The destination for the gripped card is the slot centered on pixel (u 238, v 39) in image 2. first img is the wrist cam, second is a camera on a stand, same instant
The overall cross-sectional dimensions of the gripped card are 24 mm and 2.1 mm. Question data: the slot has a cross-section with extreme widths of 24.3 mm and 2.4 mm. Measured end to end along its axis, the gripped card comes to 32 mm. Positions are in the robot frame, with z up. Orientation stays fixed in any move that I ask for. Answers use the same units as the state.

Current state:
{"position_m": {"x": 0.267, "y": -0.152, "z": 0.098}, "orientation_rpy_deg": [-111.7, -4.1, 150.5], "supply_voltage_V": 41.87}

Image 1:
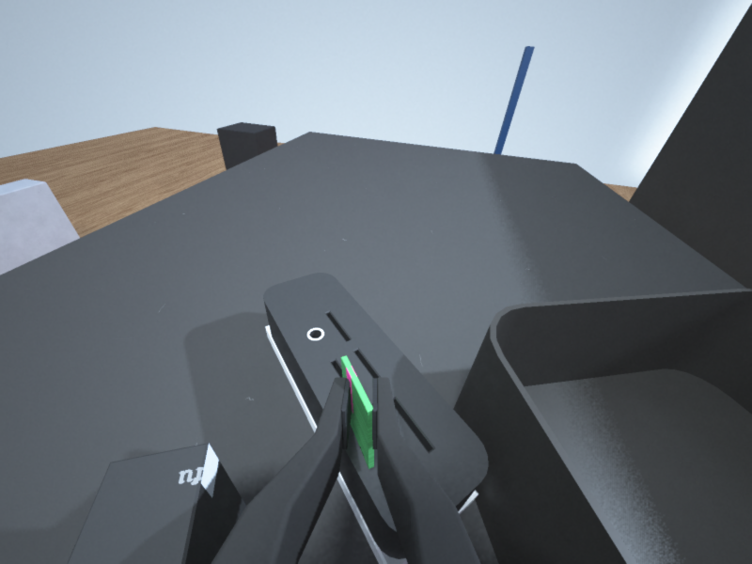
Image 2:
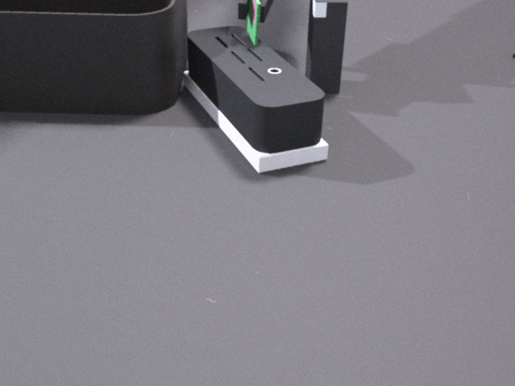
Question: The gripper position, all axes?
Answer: {"x": 0.267, "y": -0.152, "z": 0.098}

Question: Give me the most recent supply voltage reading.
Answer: 41.87 V
